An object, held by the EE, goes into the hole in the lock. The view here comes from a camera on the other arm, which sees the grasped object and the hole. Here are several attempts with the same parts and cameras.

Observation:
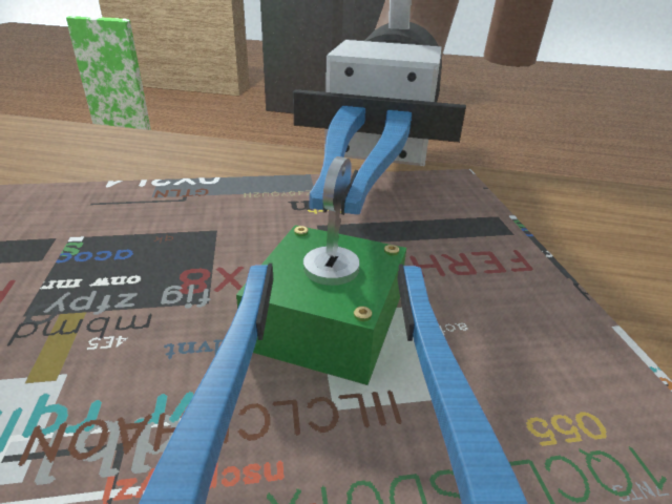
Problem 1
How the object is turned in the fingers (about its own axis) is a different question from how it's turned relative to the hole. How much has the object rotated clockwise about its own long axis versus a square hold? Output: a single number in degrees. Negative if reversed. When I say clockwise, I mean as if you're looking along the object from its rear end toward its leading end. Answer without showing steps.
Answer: 8.2
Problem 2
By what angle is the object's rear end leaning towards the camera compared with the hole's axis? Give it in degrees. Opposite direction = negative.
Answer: 3.5
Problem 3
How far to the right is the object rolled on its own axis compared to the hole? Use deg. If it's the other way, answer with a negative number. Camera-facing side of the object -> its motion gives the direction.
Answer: -1.1
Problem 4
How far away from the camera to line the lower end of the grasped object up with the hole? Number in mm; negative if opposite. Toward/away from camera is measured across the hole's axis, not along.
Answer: -2.4
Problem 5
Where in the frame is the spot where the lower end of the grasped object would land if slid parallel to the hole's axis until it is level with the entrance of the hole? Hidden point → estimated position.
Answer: (332, 257)

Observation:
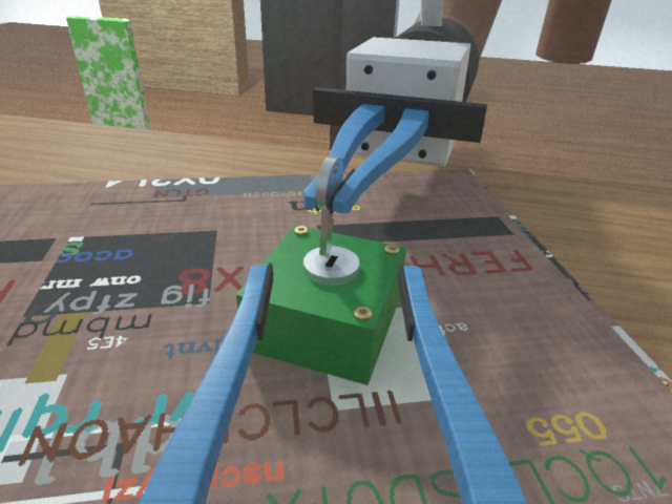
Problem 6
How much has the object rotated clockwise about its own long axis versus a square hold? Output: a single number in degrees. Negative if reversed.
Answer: 0.0
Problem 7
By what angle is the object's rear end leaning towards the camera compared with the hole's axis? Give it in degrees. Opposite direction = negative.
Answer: 0.2
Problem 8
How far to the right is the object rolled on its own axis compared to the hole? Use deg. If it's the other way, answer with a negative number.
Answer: 0.0
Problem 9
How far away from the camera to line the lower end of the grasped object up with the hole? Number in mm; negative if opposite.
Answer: -1.0
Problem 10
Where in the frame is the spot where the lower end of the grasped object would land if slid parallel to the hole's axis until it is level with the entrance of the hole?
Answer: (325, 259)

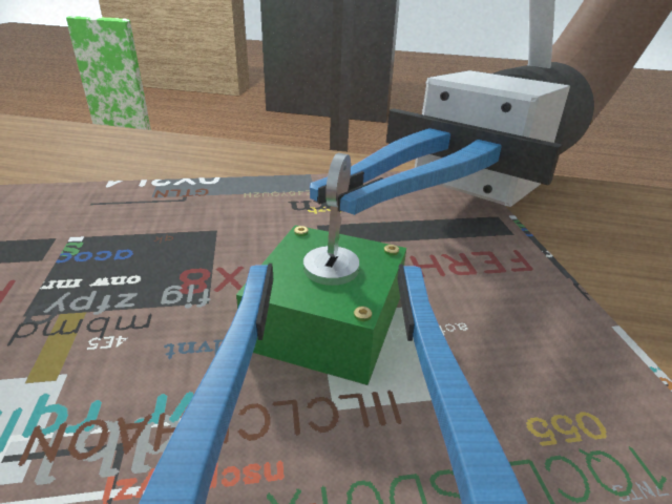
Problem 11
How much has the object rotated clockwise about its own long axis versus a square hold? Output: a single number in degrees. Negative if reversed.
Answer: -22.4
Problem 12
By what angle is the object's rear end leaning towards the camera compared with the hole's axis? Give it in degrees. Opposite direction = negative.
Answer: -2.7
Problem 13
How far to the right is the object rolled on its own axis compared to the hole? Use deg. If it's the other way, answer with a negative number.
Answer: 2.3
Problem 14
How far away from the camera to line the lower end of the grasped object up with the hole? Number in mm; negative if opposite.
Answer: -2.0
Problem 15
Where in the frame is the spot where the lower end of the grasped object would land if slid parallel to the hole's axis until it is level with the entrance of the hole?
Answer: (332, 258)

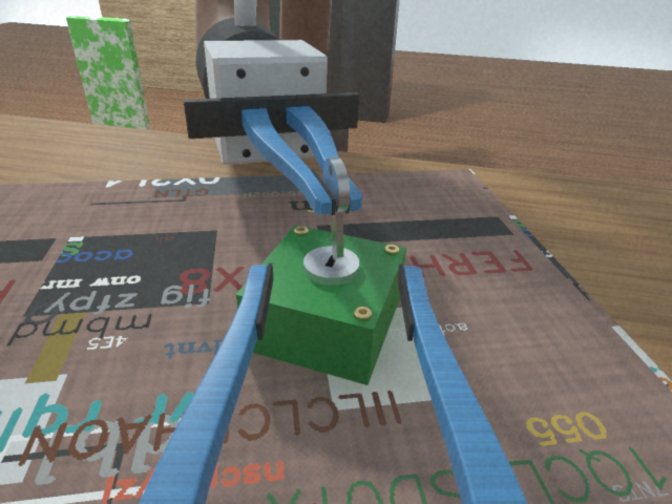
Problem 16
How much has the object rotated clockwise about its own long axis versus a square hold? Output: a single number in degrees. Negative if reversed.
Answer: 0.0
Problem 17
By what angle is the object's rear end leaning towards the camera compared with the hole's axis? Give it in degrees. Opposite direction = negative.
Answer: 0.5
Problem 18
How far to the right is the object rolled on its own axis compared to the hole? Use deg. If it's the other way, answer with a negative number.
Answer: 36.7
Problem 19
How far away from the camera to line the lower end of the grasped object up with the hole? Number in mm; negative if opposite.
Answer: 0.7
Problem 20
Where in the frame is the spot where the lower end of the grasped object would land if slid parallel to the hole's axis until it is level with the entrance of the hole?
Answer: (337, 262)

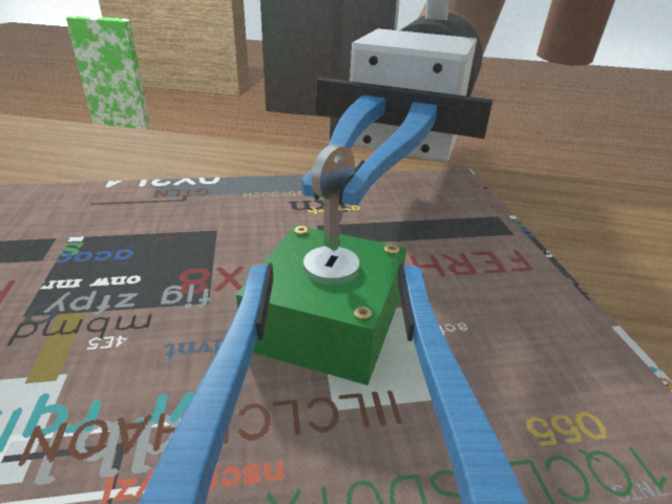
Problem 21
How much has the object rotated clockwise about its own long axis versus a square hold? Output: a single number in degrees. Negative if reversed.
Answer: 20.8
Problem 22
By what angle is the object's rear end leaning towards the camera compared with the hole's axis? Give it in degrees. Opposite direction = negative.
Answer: -0.5
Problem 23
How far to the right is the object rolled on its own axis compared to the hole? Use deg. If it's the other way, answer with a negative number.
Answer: -20.8
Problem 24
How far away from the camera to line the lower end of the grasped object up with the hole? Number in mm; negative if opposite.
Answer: 1.2
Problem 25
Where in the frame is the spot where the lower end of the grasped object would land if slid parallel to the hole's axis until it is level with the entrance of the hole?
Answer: (332, 263)

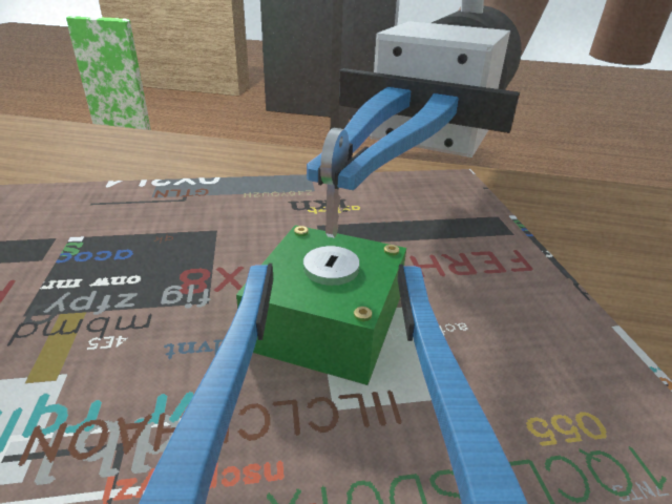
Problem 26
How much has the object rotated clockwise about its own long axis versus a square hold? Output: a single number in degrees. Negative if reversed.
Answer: -6.3
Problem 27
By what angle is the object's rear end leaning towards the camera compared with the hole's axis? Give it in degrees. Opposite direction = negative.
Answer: 0.0
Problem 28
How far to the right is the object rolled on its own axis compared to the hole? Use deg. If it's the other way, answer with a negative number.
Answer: 0.0
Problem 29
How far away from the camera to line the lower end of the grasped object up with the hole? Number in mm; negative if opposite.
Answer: 0.0
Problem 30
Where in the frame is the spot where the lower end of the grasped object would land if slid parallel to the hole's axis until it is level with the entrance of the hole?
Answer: (331, 261)

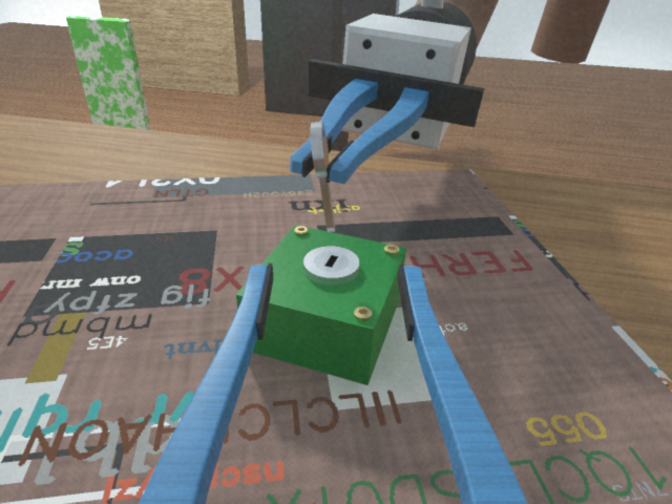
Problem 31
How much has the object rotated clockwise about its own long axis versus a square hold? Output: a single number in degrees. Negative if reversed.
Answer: -17.1
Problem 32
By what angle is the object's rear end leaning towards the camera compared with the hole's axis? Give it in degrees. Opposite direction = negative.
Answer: -3.2
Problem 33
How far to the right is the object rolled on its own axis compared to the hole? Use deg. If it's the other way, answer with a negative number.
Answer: 17.1
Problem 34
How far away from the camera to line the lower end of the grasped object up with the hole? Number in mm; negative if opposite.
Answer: -1.8
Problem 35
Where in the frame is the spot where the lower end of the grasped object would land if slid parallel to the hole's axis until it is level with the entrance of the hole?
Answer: (330, 258)

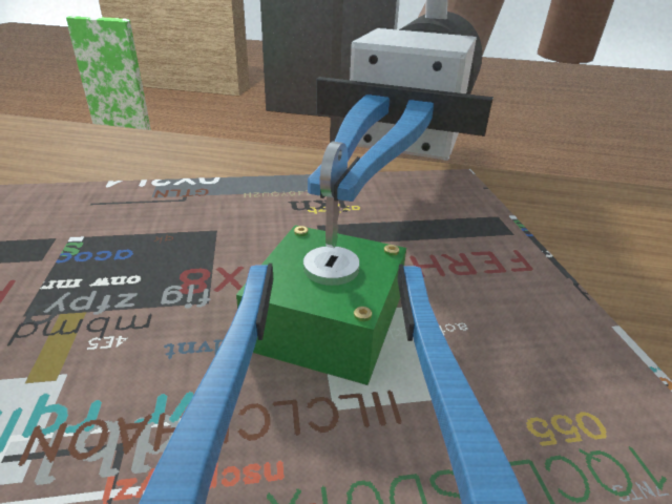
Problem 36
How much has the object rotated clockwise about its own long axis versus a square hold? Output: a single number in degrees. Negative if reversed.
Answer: 0.0
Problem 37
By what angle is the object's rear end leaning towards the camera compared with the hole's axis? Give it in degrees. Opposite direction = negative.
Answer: 0.0
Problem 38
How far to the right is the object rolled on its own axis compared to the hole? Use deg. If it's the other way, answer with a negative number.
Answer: 0.0
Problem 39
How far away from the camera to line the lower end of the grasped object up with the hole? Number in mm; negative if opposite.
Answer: 0.0
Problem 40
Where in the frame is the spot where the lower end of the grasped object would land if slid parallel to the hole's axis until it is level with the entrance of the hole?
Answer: (331, 261)
